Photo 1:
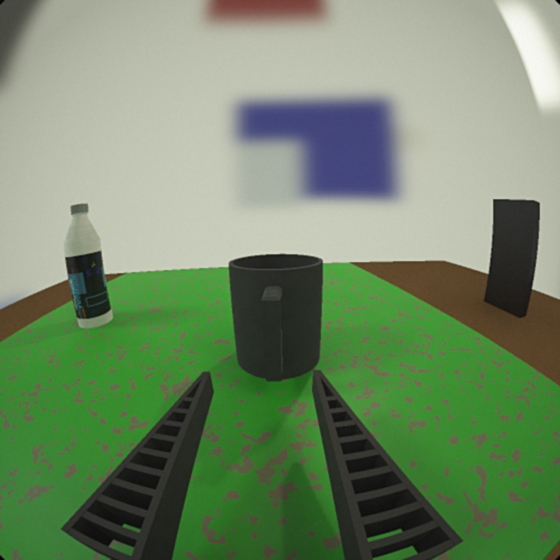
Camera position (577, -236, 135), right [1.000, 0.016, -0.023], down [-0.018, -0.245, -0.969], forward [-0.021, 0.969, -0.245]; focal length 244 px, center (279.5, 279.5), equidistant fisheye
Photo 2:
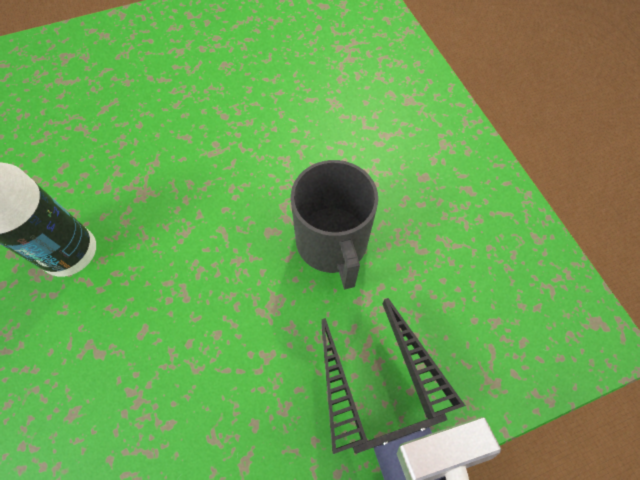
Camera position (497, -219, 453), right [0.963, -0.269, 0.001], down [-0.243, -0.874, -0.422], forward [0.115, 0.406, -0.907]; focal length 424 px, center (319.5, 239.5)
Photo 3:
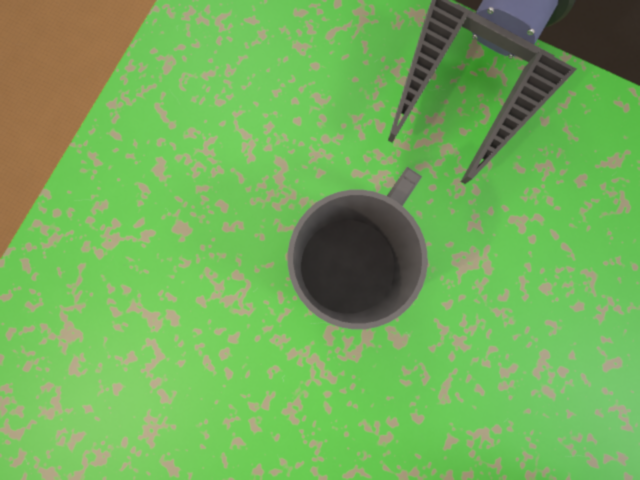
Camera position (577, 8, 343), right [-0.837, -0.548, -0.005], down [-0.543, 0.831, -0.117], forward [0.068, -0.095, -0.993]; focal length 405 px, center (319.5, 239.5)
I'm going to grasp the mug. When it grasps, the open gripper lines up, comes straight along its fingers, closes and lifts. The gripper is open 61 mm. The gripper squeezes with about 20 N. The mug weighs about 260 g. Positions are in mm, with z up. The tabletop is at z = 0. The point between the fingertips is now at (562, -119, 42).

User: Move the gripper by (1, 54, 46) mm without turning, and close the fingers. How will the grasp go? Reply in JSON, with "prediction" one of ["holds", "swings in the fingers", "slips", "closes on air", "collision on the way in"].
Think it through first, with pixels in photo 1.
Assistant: Open fingertips: (225, 285) and (308, 283)
Their height above the table: 88 mm
Way in: clear.
The fingers overlap it by 25 mm from their tips.
Width at the pads: 13 mm
Once gripped, the pads press on it head-on.
Weight: about 260 g
Center of mass: (276, 320)
The pads can hold that.
Answer: {"prediction": "holds"}
